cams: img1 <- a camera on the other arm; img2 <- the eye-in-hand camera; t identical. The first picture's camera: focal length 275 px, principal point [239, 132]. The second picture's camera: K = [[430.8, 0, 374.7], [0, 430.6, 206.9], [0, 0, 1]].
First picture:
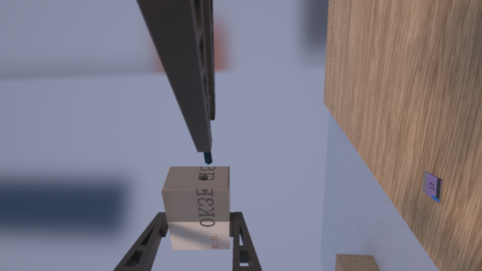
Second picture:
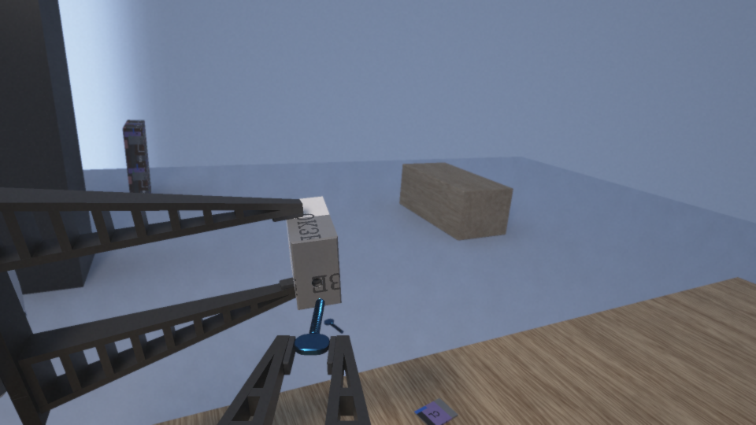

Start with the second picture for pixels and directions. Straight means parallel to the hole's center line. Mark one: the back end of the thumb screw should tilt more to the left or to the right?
right
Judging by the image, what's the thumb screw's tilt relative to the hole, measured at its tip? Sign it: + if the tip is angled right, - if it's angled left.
13.7°
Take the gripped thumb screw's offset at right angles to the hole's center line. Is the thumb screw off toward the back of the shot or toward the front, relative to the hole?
Toward the back
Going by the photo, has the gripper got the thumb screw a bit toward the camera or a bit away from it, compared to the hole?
A bit away from the camera, 2.7 mm.
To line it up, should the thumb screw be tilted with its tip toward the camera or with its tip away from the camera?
Tilt it 3.1° with its tip toward the camera.
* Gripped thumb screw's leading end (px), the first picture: [208, 161]
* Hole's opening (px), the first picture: [204, 177]
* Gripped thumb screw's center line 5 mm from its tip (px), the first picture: [207, 155]
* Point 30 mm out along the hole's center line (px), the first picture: [200, 129]
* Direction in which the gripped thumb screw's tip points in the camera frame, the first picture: [0.02, 0.71, 0.71]
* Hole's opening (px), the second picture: [317, 282]
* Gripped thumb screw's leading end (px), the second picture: [320, 302]
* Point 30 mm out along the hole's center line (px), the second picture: [327, 325]
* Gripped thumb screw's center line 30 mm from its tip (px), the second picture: [310, 351]
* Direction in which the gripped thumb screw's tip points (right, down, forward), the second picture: [0.00, -0.37, 0.93]
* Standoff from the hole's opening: 10.7 mm
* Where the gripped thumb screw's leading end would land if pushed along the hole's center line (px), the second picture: [317, 288]
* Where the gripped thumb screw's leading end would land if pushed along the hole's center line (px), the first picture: [209, 177]
